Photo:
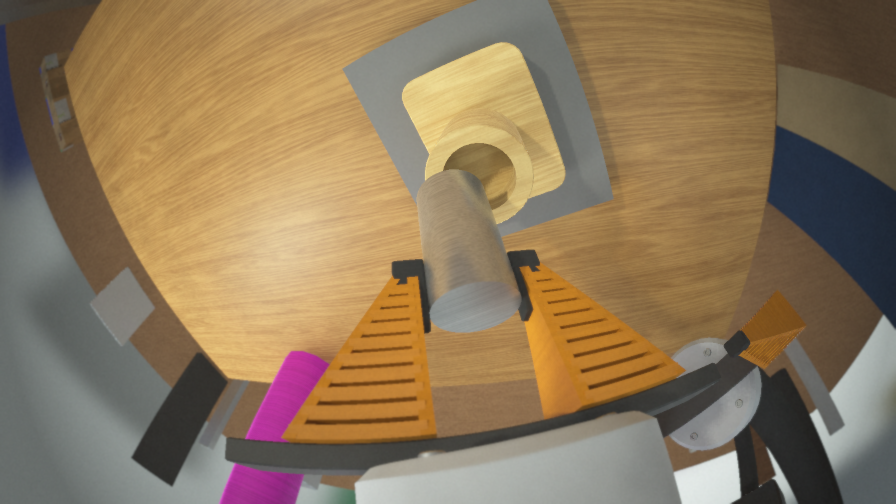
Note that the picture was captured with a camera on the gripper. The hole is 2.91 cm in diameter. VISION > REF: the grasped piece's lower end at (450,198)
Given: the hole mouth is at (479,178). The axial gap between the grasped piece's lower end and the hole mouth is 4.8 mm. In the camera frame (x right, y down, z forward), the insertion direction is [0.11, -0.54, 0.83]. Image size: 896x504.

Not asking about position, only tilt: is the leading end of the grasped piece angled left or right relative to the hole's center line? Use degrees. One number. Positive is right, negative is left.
-15
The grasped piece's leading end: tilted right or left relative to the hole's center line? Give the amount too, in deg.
Left, 15°
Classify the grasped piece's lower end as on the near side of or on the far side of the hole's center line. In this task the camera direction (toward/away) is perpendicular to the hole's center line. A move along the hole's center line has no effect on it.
Far side
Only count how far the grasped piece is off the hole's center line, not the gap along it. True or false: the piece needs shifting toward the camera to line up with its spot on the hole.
True
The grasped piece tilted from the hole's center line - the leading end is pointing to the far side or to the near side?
Near side
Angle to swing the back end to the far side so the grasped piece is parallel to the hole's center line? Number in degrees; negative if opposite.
-13
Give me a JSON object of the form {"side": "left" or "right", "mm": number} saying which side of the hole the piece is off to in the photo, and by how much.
{"side": "left", "mm": 10}
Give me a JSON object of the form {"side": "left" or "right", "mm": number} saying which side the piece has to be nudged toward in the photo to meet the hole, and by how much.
{"side": "right", "mm": 10}
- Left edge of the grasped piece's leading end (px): (416,198)
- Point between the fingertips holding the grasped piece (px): (465,261)
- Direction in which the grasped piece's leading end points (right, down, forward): [-0.14, -0.73, 0.66]
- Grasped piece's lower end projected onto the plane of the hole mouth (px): (452,193)
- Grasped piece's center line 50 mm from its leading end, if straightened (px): (432,276)
